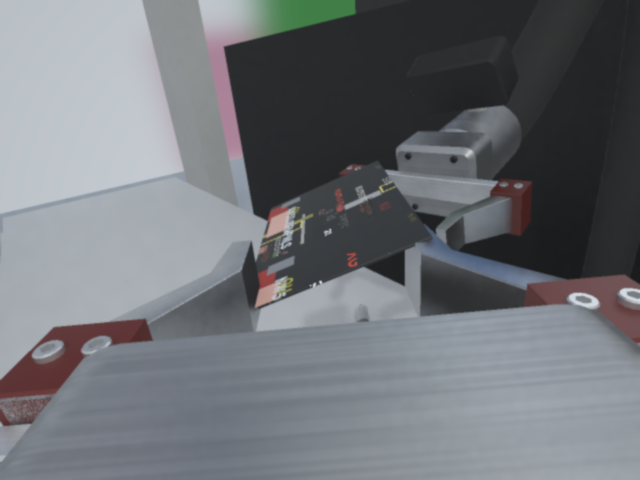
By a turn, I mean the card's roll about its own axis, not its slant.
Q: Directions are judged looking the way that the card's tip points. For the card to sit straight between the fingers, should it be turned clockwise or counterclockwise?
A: Clockwise
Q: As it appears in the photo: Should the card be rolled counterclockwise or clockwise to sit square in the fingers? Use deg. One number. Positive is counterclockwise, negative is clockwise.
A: -19.0
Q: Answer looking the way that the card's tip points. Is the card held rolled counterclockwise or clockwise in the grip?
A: Counterclockwise
